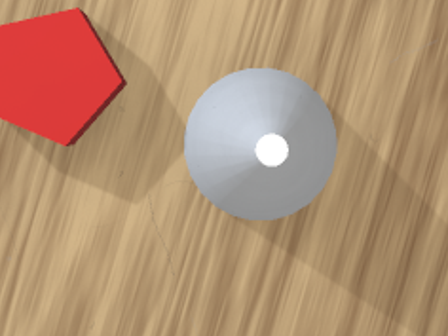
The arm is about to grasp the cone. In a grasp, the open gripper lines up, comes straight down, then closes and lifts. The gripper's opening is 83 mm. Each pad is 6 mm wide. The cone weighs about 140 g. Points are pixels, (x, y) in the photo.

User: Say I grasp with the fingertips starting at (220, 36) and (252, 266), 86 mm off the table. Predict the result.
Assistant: A finger catches its edge, and pushes it aside.
